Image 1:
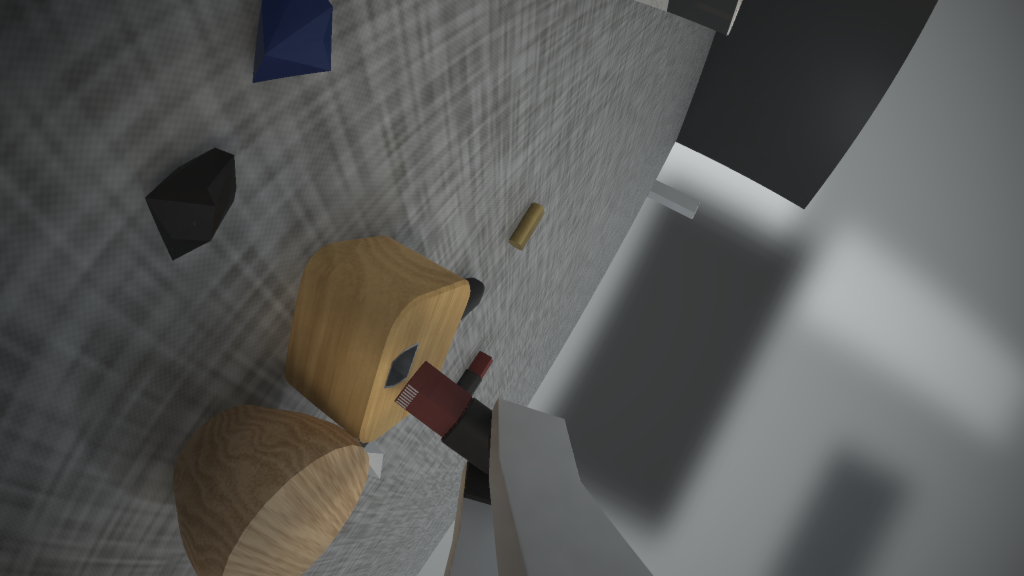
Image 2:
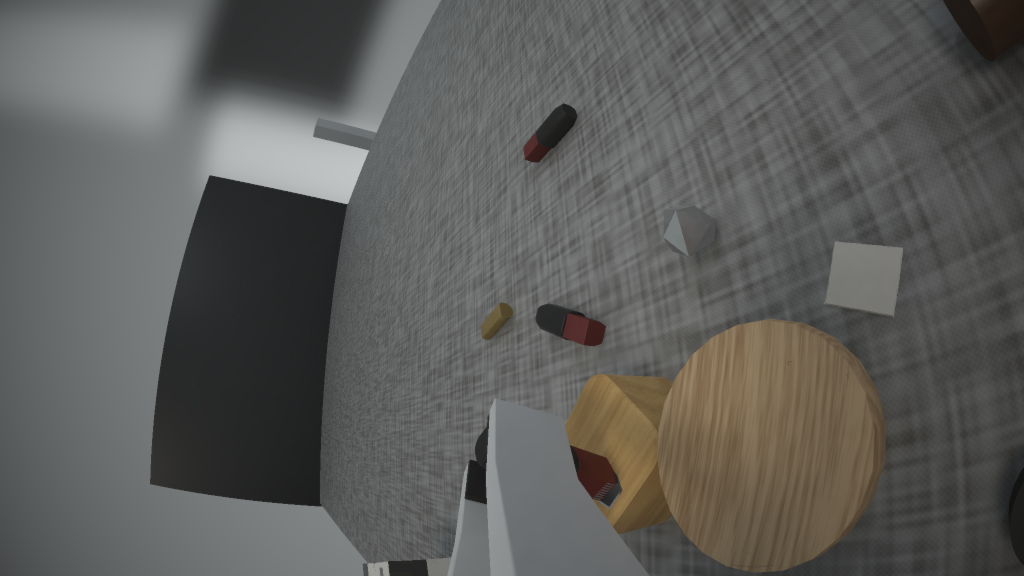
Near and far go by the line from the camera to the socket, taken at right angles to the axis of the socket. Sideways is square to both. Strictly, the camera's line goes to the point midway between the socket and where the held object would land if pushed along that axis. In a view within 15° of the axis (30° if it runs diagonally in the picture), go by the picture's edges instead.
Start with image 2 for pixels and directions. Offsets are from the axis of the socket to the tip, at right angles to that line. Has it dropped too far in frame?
No

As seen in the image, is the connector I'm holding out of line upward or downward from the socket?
upward

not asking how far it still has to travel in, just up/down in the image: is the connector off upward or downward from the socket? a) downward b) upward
b

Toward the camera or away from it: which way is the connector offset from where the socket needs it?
Toward

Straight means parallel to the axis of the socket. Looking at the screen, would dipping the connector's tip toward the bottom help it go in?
No

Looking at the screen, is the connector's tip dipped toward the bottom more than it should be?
Yes

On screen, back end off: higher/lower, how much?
Higher, 18°
